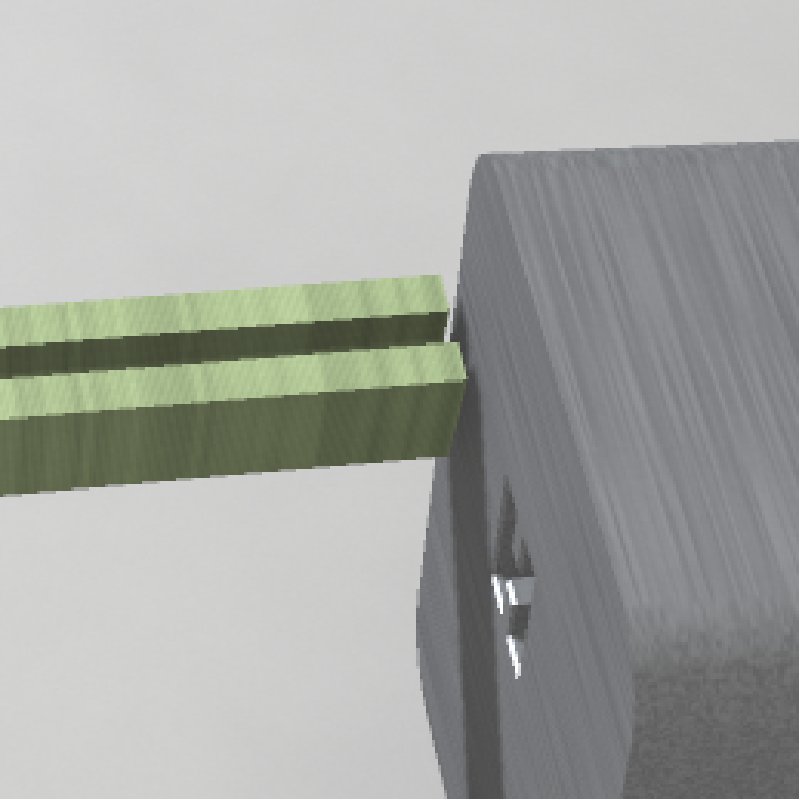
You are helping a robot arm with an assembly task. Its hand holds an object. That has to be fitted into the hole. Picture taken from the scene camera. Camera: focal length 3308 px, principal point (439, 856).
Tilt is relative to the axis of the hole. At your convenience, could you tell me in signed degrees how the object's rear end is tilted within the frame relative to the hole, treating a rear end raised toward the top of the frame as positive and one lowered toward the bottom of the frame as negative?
-2°

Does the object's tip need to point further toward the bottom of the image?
Yes

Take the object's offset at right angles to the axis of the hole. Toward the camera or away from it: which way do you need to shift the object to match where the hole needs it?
Toward

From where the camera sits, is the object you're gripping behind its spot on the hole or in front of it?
Behind

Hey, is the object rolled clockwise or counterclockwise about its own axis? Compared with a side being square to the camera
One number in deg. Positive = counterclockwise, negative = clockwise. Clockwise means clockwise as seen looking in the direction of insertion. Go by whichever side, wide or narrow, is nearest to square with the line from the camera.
35

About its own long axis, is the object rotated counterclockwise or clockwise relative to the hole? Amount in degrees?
11° clockwise

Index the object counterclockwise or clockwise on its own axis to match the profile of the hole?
Counterclockwise

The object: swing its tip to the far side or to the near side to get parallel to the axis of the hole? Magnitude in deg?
1° to the near side
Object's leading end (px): (445, 365)
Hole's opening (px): (512, 576)
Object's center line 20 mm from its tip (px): (263, 380)
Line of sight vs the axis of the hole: 78°
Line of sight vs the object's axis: 77°
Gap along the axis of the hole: 1.7 mm
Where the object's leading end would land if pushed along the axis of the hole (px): (460, 364)
